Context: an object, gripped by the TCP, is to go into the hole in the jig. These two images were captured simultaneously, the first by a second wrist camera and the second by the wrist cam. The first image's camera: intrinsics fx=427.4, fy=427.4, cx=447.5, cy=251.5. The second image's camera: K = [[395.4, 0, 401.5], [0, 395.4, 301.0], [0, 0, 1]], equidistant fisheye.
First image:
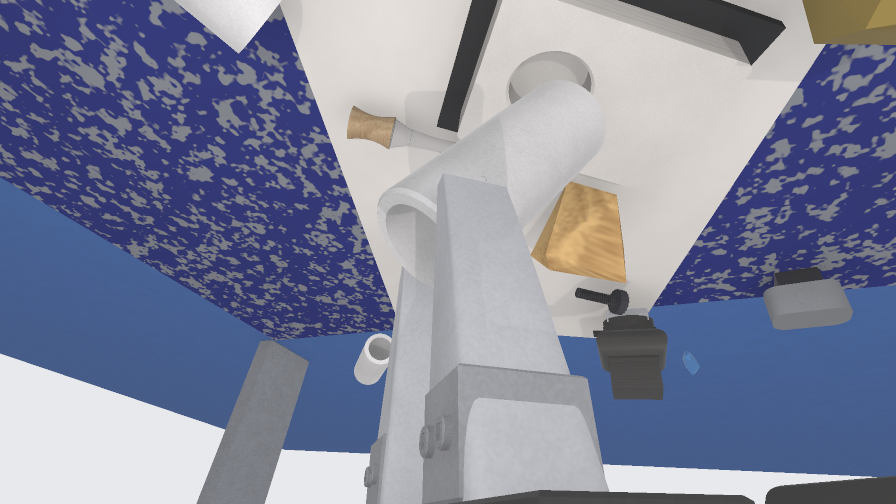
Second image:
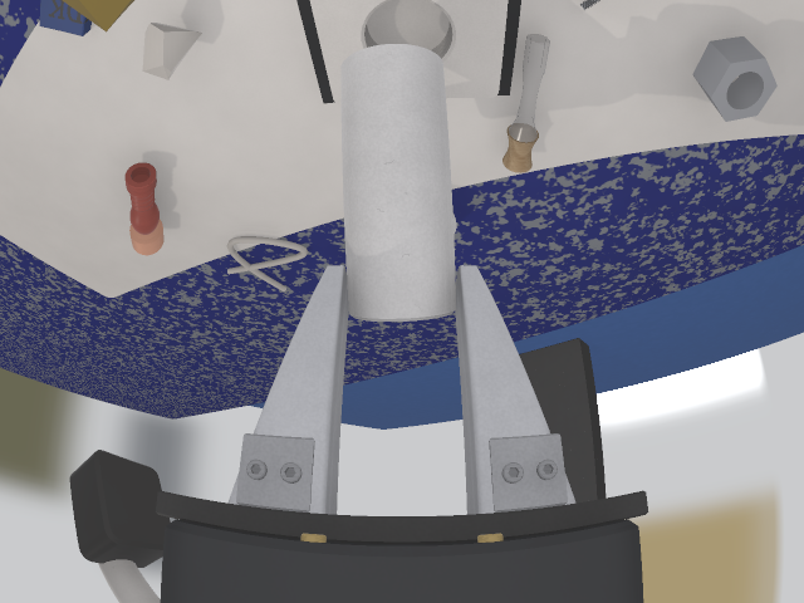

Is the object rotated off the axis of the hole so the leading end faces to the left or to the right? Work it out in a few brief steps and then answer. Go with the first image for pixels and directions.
Leading end at (561, 125)
50 mm back along its center line: (483, 191)
If it were straight, that would be at (567, 232)
The difference has a component of 81.2 px to the left
At about 3.36 px/mm, that's 81.2 / 3.36 = 24.2 mm
Its rear end leans asin(24.2 / 50) = 29° that way, so its leading end points to the right
Answer: right

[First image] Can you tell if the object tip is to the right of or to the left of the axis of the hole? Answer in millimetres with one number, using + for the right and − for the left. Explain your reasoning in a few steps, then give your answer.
Leading end at (561, 125), hole at (549, 92)
Gap along the axis ≈ 27.3 mm
Pushed straight in, it lands at (559, 82)
Its miss has a component of 10.7 px to the right
Scale that way ≈ 2.54 px/mm
Offset = 10.7 / 2.54 = 4.2 mm
Answer: 4.2

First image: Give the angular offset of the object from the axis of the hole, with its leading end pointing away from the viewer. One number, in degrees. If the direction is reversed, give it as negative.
16

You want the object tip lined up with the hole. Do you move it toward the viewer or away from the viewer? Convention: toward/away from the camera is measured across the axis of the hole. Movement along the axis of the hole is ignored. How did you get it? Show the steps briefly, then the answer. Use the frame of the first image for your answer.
The first image: leading end at (561, 125), hole at (549, 92)
The second image: leading end at (392, 68), hole at (408, 37)
Let g be the gap along the axis, d the offset away from the first image's camera, and s the offset to the right in the first image
s ≈ 4.2 mm
In the first image it looks 12.0 mm out along the axis: 0.57 g + 0.82 d - 0.02 s = 12.0
In the second image it looks 10.4 mm out along the axis: 0.44 g - 0.44 d - 0.78 s = 10.4
Solving: g = 27.0 mm, d = -4.1 mm
Answer: away
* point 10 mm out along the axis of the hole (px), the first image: (549, 107)
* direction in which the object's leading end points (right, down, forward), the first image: [0.62, -0.56, 0.55]
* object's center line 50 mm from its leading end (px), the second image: (398, 217)
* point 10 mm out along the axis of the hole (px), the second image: (408, 48)
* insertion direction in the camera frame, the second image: [0.00, -0.90, 0.44]
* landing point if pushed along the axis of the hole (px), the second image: (393, 34)
